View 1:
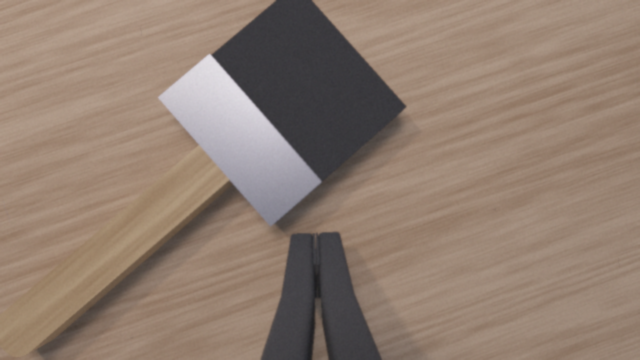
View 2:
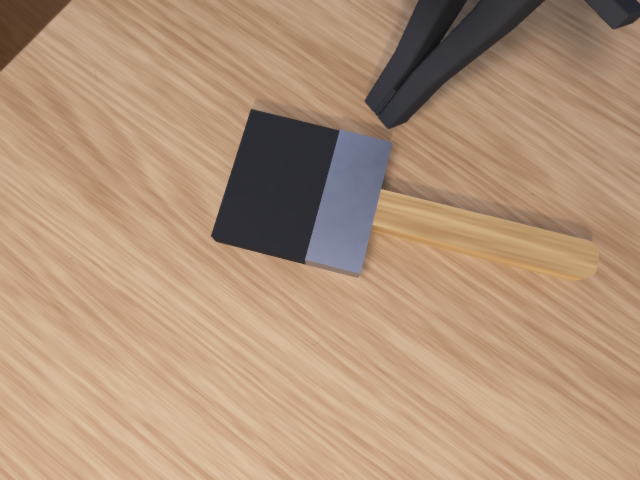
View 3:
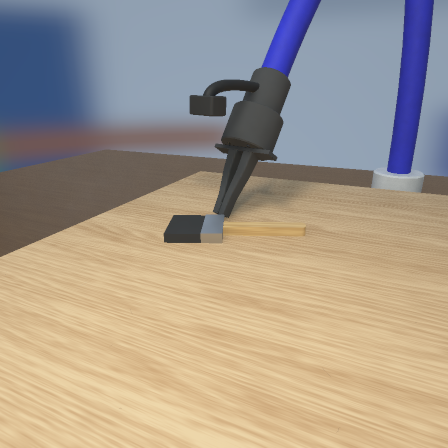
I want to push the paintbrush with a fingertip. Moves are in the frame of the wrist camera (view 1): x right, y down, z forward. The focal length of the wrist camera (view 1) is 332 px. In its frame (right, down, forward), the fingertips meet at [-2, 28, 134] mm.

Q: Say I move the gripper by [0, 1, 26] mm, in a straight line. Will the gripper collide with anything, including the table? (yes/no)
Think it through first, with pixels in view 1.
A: Path of the gripper's tip: [316, 249] to [315, 240]
Height above the table: 6 mm to -20 mm
After 1 mm, a finger hits the table at [309, 265].
Answer: yes

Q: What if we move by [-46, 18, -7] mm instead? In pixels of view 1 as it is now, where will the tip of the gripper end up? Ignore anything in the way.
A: [196, 299]
